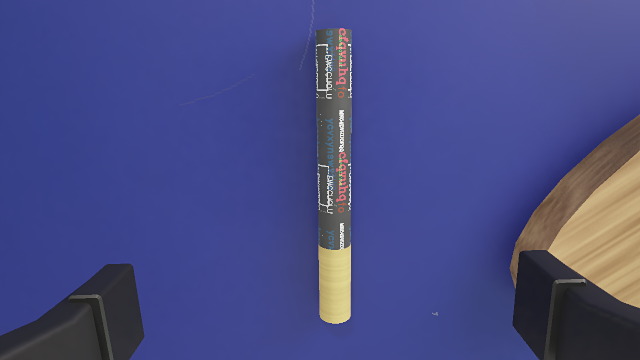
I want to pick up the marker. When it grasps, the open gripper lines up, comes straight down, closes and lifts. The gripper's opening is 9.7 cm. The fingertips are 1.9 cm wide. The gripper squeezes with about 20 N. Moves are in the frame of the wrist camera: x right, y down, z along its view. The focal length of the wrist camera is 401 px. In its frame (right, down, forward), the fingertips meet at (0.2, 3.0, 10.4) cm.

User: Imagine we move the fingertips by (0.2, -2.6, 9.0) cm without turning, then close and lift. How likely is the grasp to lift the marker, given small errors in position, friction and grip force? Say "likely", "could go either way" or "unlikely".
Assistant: likely
